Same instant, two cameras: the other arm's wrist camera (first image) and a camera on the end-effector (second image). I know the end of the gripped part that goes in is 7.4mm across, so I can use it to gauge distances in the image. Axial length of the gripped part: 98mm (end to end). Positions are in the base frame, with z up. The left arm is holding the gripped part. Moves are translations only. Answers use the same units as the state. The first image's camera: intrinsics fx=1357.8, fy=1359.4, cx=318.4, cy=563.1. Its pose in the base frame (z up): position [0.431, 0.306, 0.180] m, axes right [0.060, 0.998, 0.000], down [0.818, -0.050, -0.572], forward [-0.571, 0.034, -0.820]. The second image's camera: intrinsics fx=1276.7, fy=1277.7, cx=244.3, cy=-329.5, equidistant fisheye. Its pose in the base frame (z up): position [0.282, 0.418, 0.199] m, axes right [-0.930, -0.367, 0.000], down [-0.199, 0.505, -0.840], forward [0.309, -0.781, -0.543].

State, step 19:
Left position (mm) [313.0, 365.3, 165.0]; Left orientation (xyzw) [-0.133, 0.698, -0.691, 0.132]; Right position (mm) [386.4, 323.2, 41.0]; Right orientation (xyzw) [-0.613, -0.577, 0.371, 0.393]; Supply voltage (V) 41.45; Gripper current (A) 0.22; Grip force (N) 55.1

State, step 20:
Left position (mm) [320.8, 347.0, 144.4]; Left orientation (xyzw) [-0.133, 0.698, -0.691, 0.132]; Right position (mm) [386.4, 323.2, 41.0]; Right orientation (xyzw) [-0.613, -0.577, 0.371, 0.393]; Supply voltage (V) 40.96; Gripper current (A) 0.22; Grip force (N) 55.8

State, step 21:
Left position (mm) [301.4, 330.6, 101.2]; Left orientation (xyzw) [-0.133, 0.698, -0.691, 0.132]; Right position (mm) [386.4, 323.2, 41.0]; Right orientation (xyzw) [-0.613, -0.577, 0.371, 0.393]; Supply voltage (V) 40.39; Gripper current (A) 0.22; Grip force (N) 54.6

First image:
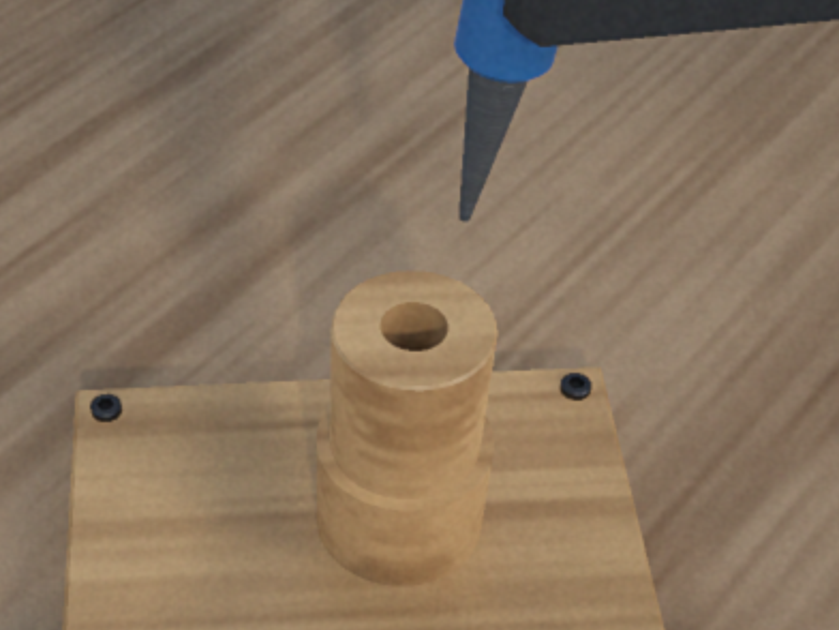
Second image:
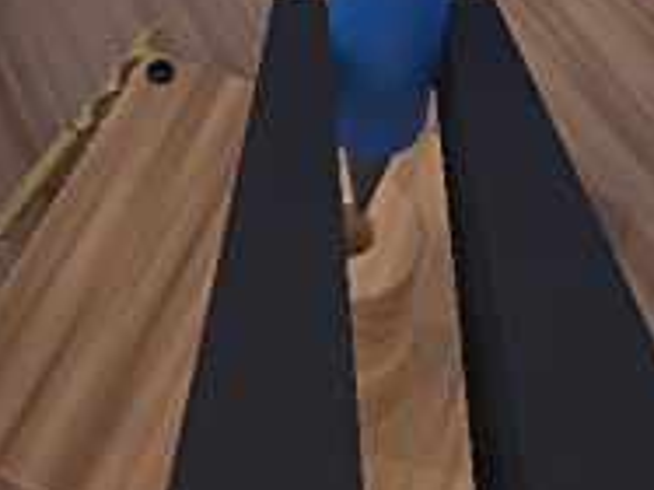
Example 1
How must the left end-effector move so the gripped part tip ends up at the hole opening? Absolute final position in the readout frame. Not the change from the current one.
[304.6, 324.9, 85.9]

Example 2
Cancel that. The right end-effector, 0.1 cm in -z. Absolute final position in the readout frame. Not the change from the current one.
[386.4, 323.2, 40.0]
